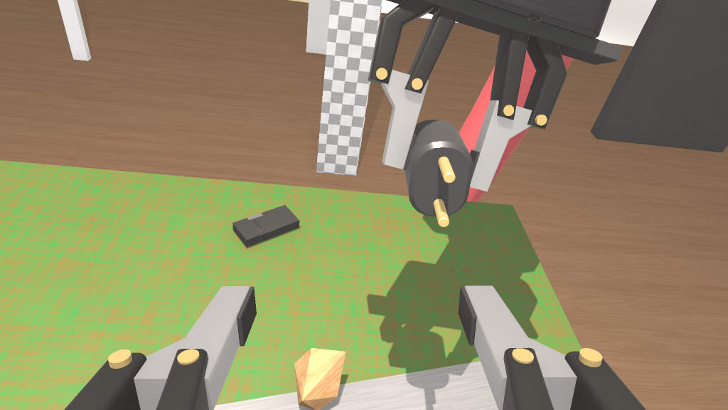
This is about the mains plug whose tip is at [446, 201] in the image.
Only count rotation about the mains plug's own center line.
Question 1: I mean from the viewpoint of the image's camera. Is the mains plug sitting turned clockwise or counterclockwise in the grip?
counterclockwise
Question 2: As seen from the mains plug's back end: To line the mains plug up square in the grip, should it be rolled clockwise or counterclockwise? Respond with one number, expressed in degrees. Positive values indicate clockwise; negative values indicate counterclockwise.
-14.0
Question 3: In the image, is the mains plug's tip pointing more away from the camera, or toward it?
toward
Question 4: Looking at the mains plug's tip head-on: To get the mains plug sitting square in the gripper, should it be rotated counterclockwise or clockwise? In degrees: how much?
clockwise, 14.0°
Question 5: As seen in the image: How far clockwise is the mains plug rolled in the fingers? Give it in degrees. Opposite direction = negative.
-14.0
